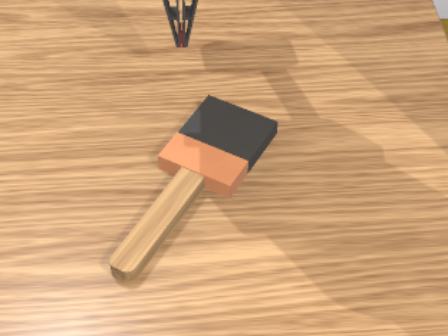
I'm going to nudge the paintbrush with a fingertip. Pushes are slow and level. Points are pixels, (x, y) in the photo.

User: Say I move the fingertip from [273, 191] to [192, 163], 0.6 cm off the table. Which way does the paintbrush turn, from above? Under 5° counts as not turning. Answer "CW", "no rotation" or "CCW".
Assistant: CCW
